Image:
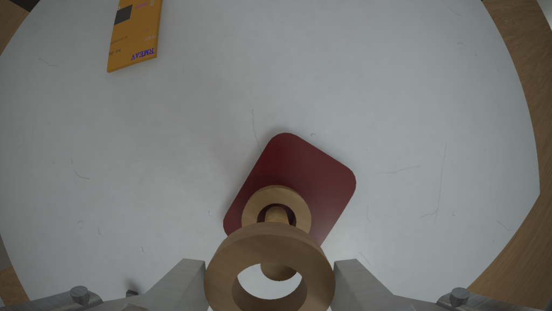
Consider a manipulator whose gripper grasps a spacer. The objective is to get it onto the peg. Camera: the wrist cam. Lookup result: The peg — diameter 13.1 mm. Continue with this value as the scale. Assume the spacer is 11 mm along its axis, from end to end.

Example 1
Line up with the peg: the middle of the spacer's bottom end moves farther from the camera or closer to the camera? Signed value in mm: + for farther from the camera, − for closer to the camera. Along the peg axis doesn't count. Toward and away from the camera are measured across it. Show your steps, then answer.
Leading end at [269, 274], peg at [279, 265]
Gap along the axis ≈ 1.8 mm
Pushed straight on, it lands at [269, 272]
Its miss has a component of 6.1 px farther from the camera
Scale that way ≈ 2.44 px/mm
Offset = 6.1 / 2.44 = 2.5 mm
Final answer: -2.5

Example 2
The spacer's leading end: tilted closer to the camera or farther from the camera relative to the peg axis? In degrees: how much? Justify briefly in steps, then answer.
If it were straight, the spacer would be seen about 32° from end-on
It's seen about 32° from end-on
Its tail end leans 32 - 32 = 0°
Final answer: 0°

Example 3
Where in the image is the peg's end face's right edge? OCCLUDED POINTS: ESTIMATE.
[299, 264]

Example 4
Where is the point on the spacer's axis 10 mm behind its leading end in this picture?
[269, 291]

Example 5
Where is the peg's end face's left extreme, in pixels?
[260, 266]

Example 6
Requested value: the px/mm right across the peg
3.0
